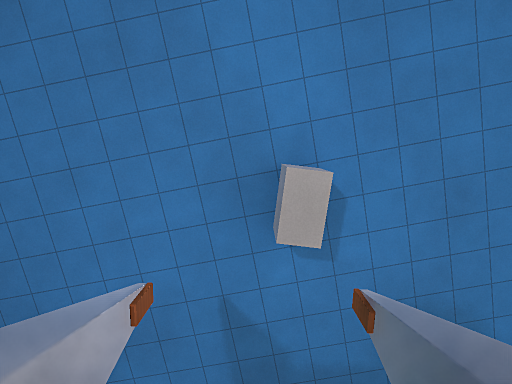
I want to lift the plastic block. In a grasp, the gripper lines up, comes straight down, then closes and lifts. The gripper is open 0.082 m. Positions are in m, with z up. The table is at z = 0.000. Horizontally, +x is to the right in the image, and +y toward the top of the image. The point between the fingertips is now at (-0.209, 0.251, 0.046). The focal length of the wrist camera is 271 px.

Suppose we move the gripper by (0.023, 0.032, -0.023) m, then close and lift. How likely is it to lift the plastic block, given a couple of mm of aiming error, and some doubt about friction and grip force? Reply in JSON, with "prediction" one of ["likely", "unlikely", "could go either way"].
{"prediction": "could go either way"}

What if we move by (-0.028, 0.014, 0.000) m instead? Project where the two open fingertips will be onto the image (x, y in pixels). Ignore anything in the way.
(82, 259) and (285, 265)

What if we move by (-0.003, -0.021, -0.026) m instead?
(169, 303) and (326, 307)
